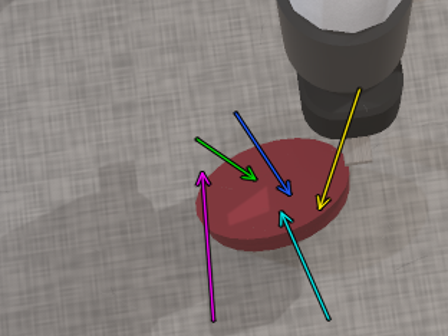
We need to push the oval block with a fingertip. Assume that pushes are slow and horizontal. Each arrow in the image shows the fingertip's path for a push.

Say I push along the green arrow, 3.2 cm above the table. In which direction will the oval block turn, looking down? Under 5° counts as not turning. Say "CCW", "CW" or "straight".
straight

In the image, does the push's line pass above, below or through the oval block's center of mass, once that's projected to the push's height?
Through it

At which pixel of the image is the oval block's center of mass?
[275, 196]

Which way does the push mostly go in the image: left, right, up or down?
right

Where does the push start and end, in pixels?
From [196, 139] to [254, 179]
